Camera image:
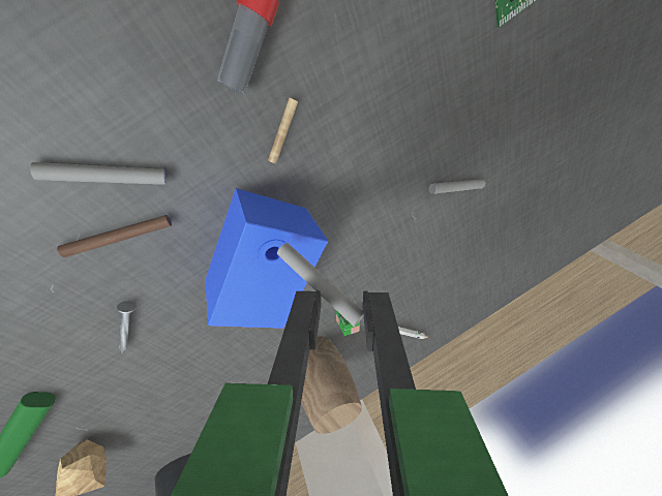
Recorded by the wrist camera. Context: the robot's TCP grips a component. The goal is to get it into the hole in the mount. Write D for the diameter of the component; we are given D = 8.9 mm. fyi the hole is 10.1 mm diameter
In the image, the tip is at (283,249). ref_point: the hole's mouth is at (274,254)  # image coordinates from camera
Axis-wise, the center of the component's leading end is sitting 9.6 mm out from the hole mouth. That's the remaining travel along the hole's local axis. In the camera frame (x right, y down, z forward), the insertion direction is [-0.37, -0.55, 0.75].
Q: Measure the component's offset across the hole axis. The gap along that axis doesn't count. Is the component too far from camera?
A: No
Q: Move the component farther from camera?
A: Yes
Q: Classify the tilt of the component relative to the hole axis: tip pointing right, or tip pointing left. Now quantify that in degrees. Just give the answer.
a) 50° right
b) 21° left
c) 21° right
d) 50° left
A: b
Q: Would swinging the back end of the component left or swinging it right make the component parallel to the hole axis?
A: left
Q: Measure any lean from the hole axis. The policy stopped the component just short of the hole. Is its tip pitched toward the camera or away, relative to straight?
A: Its tip is pitched toward the camera.
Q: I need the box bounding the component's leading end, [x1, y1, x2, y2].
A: [277, 243, 289, 255]
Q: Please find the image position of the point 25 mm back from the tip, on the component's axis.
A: (313,277)
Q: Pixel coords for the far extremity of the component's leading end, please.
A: (283,253)
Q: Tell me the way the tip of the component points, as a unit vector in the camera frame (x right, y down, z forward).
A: [-0.71, -0.60, 0.36]
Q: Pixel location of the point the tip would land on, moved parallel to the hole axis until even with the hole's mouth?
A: (279,240)
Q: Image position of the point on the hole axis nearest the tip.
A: (277,263)
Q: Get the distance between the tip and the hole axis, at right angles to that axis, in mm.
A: 10
